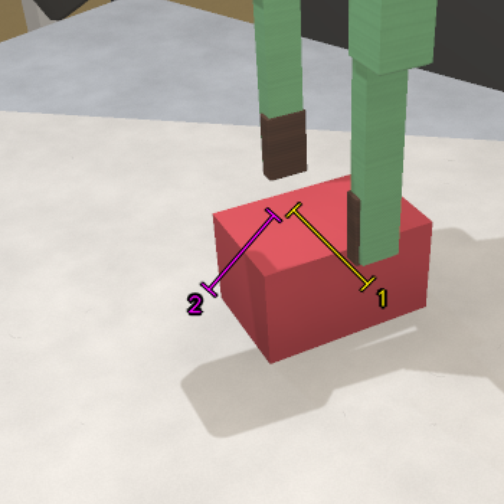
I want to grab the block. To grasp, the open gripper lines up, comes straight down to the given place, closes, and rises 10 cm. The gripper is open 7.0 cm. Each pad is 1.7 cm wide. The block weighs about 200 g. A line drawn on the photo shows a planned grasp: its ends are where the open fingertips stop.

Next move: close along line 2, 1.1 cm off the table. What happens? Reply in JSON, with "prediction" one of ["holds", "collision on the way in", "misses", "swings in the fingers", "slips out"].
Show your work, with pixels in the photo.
Open fingertips: [208, 289] and [273, 215]
Way in: clear.
The fingers overlap it by 3.7 cm from their tips.
They meet a corner or a slope.
That's too steep for friction to hold.
Answer: {"prediction": "slips out"}
